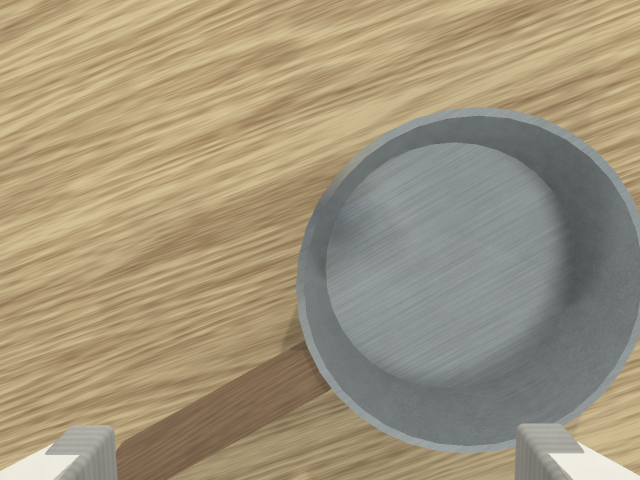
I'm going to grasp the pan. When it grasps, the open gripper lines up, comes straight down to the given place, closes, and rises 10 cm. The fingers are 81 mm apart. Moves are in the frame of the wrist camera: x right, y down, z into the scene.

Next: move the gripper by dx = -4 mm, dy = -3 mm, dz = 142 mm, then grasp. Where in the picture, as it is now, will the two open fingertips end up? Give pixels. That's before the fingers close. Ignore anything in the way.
(221, 331) and (395, 330)

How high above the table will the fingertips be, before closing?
30 mm

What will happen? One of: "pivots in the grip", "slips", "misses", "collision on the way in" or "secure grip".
pivots in the grip
